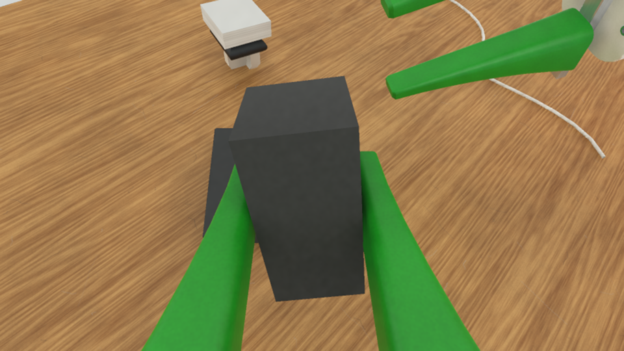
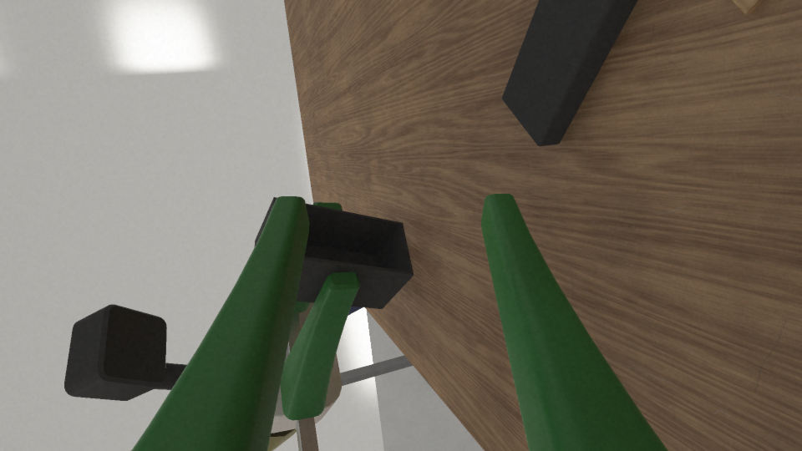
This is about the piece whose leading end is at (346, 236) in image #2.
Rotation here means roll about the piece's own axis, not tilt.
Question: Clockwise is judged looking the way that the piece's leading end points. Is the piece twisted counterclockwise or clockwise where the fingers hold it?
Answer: Counterclockwise
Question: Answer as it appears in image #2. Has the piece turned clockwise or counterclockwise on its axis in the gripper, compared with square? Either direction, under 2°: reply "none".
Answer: Clockwise
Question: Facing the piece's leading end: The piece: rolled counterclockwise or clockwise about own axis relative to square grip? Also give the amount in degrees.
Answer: Clockwise, 6°
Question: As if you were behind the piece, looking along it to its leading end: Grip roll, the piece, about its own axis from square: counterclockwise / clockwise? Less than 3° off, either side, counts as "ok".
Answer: Counterclockwise
